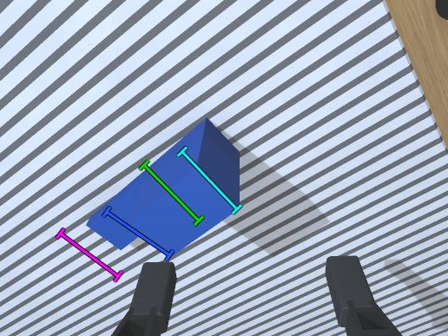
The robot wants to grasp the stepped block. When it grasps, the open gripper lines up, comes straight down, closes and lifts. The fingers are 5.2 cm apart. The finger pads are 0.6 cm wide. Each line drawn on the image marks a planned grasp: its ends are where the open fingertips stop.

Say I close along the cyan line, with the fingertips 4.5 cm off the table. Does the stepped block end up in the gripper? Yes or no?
Yes
